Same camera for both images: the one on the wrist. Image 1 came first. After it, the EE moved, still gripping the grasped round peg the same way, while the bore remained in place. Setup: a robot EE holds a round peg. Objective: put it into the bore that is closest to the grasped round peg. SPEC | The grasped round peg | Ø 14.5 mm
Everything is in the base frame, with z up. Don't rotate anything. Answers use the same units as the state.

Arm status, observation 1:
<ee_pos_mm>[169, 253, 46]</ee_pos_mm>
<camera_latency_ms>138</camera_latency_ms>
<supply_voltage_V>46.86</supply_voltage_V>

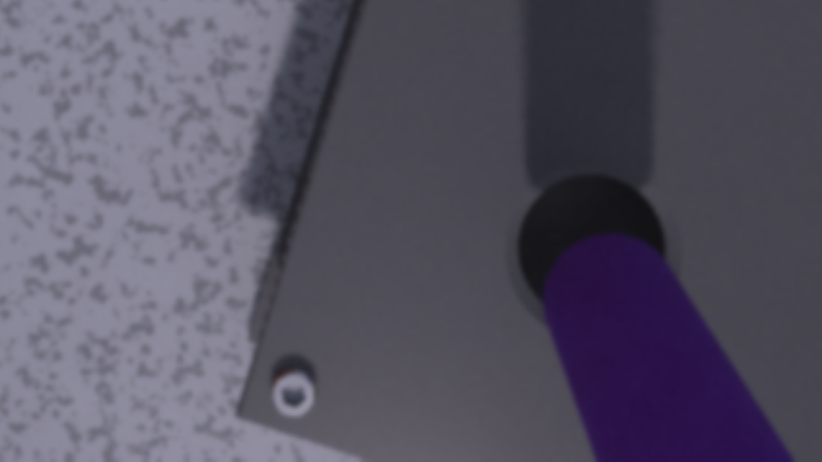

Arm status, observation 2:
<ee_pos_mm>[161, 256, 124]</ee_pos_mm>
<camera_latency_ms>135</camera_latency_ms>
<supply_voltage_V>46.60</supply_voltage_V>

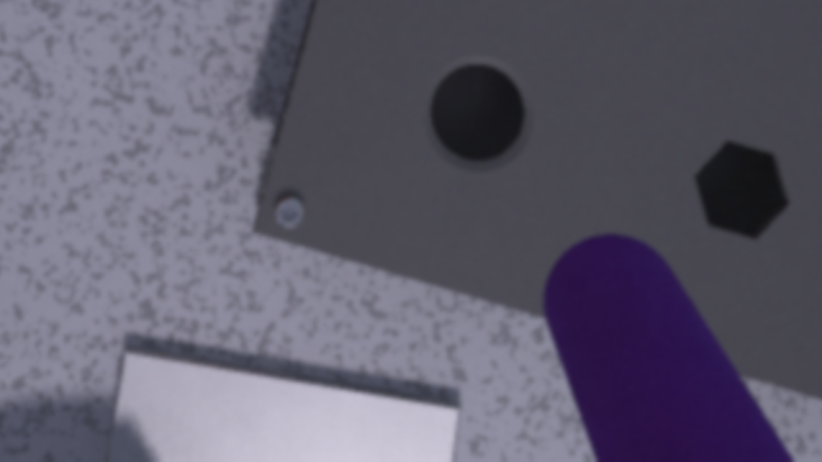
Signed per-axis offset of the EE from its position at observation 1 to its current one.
[-8, 3, 78]
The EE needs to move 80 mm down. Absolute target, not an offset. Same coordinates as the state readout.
[161, 256, 44]
